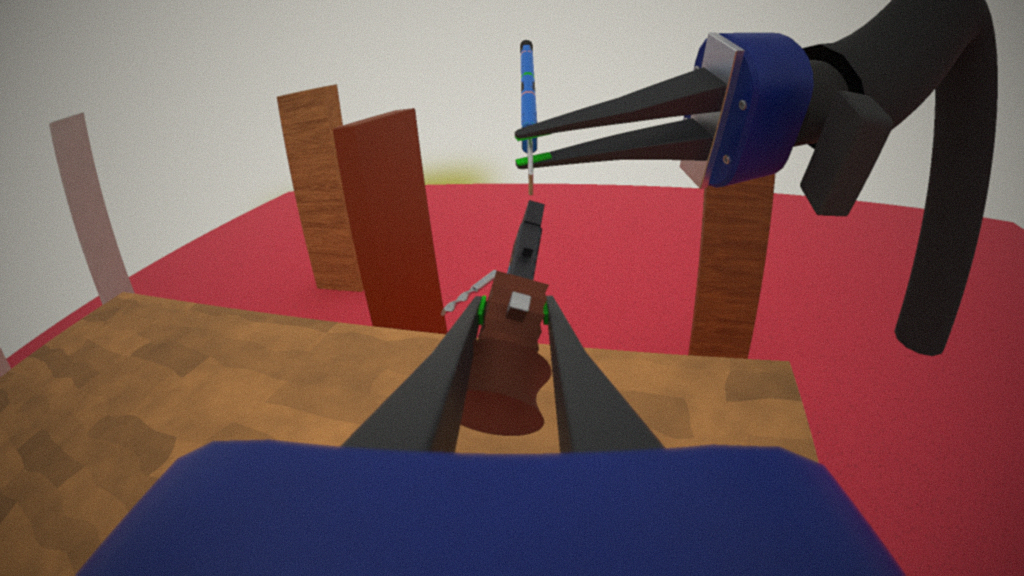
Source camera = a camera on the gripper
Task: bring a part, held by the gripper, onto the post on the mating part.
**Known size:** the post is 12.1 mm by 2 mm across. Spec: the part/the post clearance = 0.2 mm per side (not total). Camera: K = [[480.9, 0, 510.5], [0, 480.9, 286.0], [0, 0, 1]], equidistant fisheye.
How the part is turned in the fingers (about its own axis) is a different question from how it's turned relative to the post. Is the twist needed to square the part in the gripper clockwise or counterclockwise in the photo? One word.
counterclockwise
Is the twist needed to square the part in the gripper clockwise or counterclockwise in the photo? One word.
counterclockwise
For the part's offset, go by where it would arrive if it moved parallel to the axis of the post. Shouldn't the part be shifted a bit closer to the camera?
No
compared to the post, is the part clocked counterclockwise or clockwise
clockwise
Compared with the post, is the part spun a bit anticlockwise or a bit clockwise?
clockwise
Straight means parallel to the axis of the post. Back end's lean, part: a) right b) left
b
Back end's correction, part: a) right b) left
a
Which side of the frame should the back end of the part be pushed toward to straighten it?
Right
